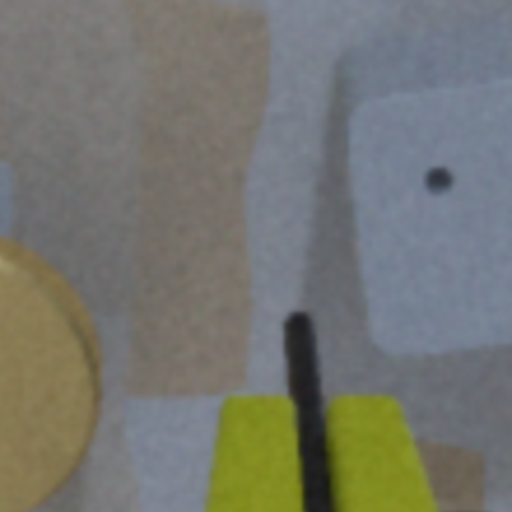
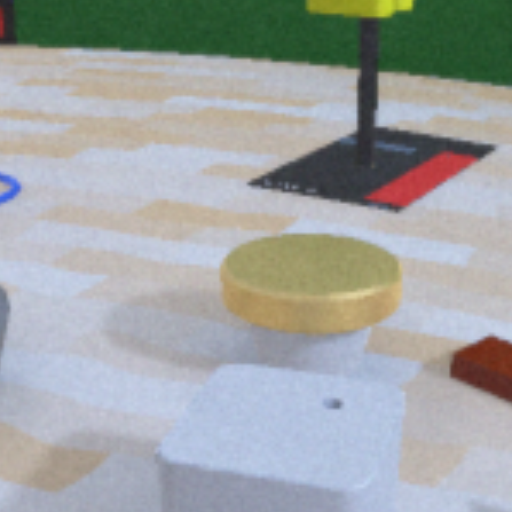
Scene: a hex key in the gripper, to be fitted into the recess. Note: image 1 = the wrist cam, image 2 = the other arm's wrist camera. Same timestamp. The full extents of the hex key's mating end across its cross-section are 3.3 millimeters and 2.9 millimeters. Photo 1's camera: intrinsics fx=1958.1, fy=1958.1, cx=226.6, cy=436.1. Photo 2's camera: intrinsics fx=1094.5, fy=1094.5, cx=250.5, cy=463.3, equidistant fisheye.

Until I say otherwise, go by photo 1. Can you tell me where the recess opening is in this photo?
[438, 181]

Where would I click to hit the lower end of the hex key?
[298, 323]

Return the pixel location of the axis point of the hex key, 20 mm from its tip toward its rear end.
[306, 410]

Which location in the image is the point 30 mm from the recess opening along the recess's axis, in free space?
[468, 279]

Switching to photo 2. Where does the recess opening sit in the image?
[331, 403]

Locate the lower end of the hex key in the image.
[365, 164]

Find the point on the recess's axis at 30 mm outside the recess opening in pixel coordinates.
[337, 234]

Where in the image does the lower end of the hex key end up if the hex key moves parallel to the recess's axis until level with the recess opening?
[357, 358]

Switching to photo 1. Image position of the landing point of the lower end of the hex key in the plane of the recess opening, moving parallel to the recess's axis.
[285, 199]

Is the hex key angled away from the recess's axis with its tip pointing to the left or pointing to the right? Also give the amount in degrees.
0 degrees

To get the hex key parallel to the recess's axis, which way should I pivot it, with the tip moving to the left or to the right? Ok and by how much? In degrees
0 degrees

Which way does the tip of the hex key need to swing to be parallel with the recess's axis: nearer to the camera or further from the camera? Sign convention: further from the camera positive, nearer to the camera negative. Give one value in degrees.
0

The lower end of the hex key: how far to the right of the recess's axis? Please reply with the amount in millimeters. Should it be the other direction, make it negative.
-18.4

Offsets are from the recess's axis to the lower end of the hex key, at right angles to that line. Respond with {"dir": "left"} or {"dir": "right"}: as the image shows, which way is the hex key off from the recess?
{"dir": "left"}

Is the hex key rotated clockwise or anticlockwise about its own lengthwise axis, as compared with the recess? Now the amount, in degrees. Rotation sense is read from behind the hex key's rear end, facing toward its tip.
Unclear from this view: somewhere between 38 degrees clockwise and 3 degrees anticlockwise. A closer look or another angle would help.
